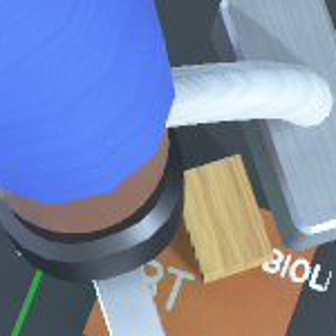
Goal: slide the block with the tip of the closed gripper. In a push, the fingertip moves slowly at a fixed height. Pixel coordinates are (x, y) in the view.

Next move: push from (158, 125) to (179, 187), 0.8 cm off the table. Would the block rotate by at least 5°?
Yes
